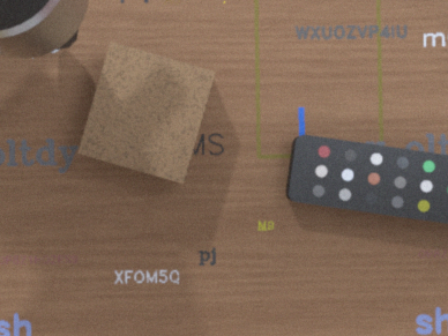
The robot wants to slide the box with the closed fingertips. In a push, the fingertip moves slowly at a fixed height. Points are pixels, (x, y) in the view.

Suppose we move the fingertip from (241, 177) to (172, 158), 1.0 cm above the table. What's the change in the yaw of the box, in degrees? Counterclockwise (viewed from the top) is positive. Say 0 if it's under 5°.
-22

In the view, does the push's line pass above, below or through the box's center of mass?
Below it

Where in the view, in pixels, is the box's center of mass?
(148, 115)
